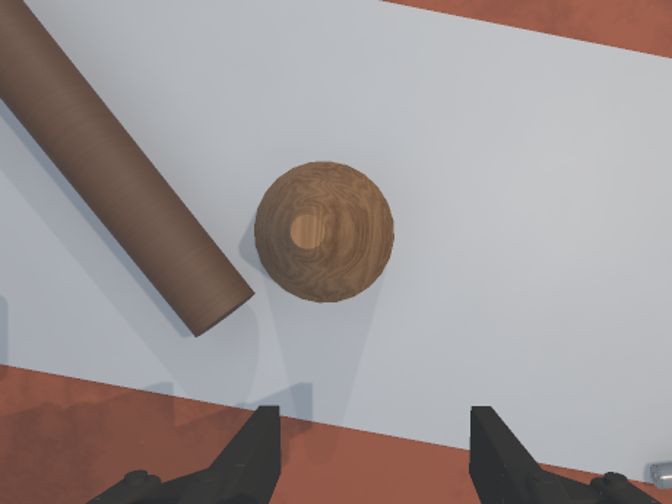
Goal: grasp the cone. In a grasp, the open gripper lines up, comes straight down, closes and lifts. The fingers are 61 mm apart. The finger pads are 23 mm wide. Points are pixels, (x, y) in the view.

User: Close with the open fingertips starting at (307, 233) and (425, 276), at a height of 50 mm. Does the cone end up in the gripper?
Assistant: No
